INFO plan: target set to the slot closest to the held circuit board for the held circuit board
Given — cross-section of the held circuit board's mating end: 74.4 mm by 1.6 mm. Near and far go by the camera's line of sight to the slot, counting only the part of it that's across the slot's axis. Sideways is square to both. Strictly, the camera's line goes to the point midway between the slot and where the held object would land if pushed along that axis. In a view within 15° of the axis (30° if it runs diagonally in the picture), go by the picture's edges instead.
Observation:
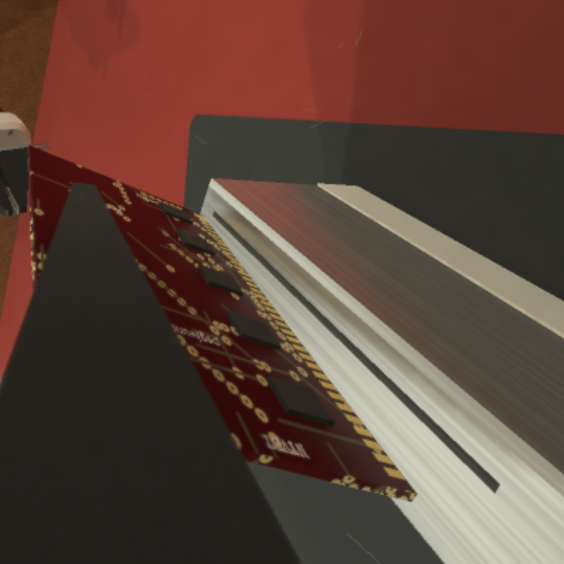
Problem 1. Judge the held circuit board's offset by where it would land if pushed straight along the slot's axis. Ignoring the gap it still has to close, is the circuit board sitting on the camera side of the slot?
No

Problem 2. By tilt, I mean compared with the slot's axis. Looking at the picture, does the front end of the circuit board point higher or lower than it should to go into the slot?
lower

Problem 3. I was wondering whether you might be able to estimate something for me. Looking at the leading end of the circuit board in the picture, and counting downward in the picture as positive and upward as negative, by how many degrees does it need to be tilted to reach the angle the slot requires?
-16°
